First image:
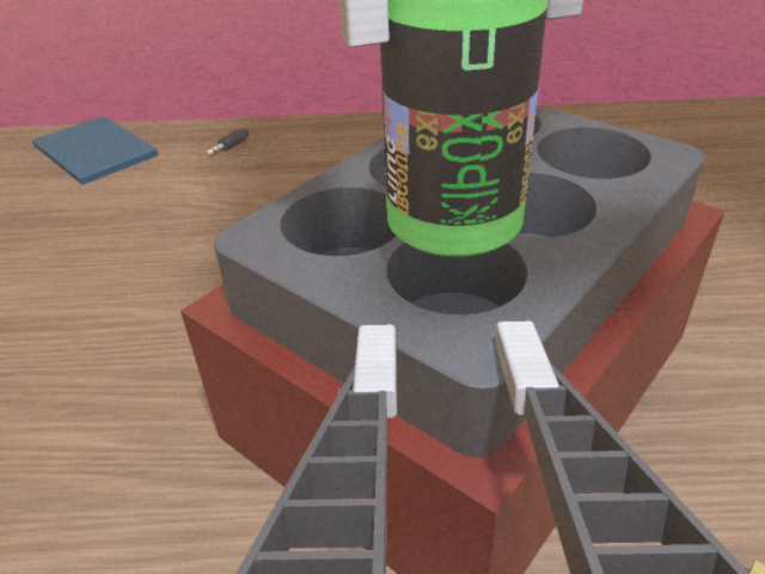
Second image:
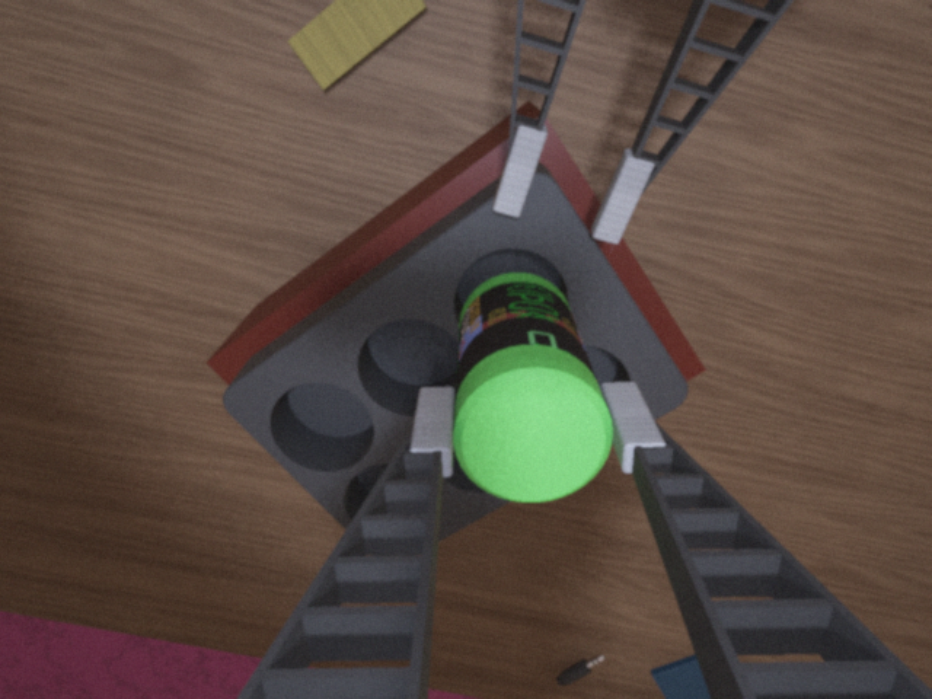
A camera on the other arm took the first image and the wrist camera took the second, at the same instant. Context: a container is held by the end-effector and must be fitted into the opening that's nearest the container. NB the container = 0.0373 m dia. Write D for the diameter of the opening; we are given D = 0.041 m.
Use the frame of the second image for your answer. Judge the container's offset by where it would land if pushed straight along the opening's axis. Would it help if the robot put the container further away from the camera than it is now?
No
